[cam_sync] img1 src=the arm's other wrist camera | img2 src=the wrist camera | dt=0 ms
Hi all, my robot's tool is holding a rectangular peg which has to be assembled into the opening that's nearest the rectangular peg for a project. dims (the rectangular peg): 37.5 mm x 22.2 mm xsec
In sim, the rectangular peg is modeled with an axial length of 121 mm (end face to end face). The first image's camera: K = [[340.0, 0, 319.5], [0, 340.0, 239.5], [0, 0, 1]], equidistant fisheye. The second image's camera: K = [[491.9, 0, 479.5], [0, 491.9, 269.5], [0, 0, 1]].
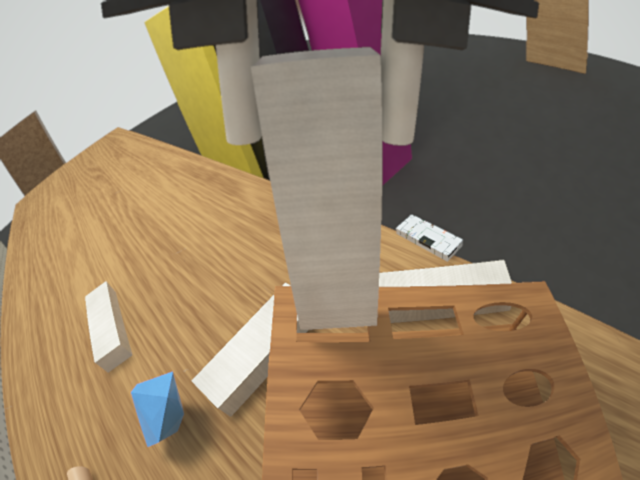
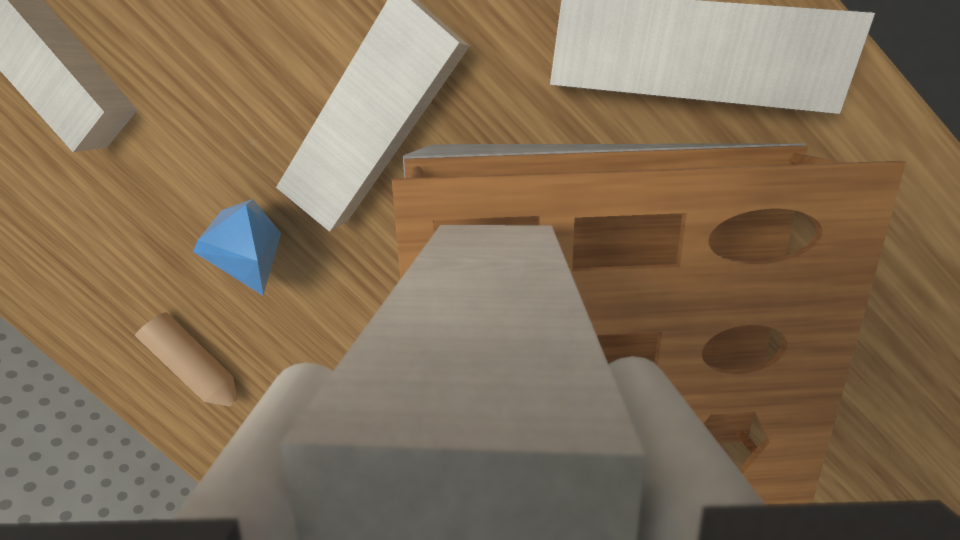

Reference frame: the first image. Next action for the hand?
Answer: Tilt the rectangular peg's tail end 8° right and 3° towards the camera, pivoting on its tip. Move the rectangular peg 1.8 mm left and 0.9 mm towards the camera. Then slide it straight in.
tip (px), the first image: [337, 310]
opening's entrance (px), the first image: [332, 323]
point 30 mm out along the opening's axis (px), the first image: [336, 288]
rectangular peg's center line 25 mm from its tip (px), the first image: [335, 275]
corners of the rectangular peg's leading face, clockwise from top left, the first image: [302, 296], [372, 292], [376, 325], [300, 329]
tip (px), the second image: [495, 257]
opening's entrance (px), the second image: [487, 248]
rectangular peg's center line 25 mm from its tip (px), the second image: [492, 278]
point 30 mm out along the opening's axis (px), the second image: [494, 278]
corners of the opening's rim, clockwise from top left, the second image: [433, 220], [540, 215], [539, 276], [436, 280]
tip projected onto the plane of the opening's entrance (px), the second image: [492, 247]
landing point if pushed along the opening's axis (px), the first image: [336, 322]
